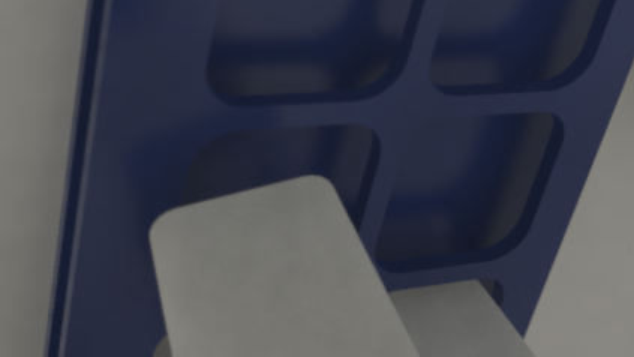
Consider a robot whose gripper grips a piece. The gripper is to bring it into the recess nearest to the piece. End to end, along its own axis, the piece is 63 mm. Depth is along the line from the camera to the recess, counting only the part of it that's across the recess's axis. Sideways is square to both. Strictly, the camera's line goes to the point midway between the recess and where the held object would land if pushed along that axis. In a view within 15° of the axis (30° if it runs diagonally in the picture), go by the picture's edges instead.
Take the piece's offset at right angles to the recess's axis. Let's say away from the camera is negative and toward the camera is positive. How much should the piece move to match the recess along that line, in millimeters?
-4.3 mm
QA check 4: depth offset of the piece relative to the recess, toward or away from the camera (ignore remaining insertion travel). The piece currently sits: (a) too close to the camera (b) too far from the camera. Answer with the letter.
a
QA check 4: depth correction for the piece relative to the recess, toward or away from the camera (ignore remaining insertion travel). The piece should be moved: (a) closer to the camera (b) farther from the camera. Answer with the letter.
b
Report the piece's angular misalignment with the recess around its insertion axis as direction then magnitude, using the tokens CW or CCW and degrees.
CCW 16
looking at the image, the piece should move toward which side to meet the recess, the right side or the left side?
the right side
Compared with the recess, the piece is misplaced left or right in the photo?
Left
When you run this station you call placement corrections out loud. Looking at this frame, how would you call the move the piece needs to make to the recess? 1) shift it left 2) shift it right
2
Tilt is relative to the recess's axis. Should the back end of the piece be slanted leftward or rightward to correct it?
It should be slanted rightward.
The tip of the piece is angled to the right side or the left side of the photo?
It is angled to the right side.
